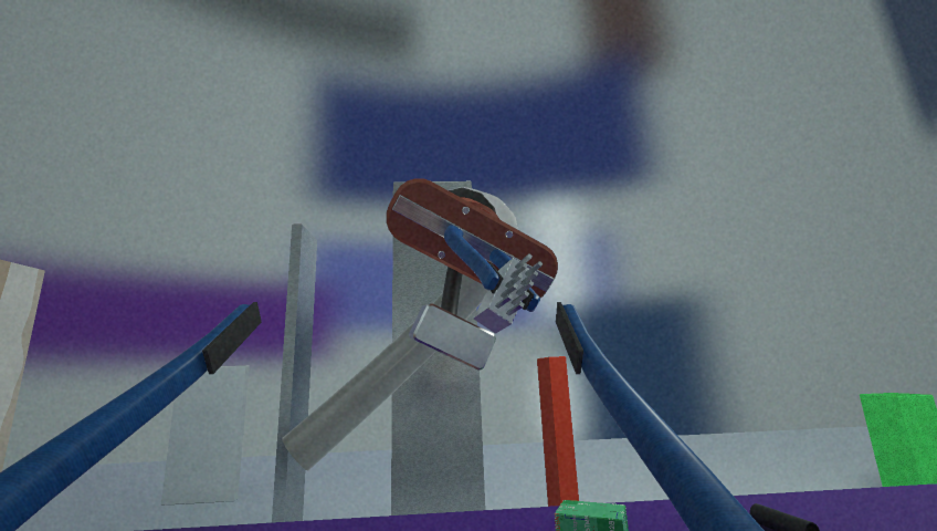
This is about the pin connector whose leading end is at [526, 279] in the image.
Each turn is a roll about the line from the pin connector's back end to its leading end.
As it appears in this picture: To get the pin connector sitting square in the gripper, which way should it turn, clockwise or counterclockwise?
counterclockwise
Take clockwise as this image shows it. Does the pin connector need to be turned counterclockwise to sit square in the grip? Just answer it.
yes
